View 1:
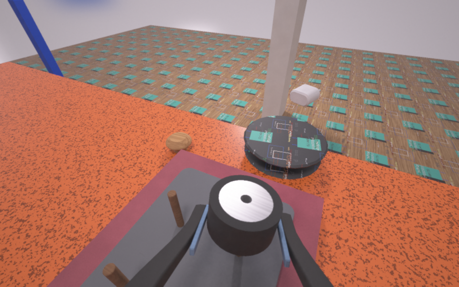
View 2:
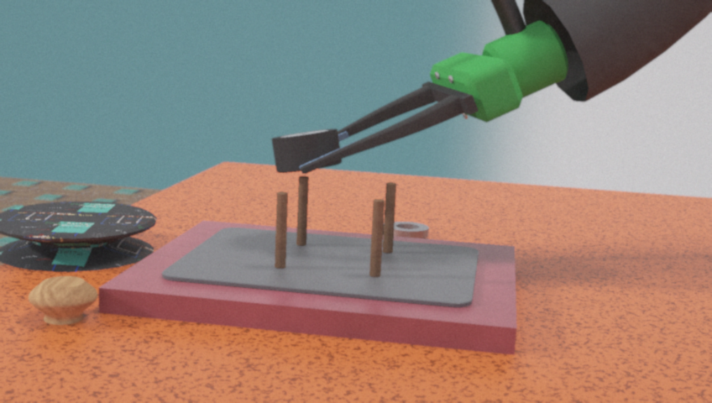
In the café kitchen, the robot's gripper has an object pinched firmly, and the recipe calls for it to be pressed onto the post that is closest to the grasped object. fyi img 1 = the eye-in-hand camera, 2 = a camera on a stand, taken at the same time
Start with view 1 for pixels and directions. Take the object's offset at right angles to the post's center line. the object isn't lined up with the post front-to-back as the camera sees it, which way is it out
forward, toward the camera

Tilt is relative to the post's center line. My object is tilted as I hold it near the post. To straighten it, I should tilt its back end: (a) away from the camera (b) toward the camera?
b

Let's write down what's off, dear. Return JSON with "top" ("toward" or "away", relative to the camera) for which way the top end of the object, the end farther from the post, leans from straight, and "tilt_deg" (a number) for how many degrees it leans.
{"top": "away", "tilt_deg": 10}

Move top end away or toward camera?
toward

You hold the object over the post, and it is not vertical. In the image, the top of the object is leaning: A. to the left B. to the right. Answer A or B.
B

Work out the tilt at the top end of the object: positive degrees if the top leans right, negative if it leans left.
+6°
